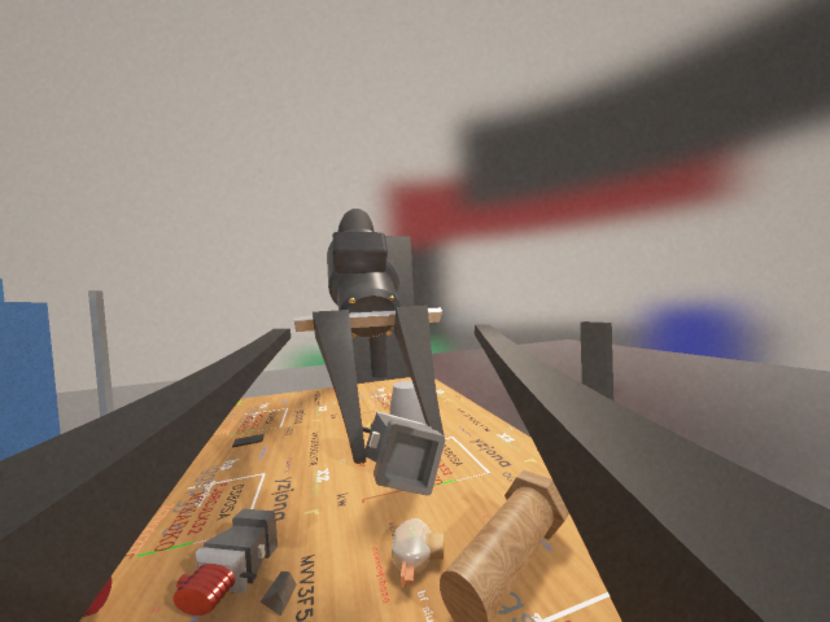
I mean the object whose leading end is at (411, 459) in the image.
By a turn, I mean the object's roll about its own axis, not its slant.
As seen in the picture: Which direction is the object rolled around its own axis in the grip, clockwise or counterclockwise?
clockwise
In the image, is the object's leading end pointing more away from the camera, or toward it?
toward
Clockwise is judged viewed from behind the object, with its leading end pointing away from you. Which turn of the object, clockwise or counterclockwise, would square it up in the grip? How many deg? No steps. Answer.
22.1 degrees clockwise
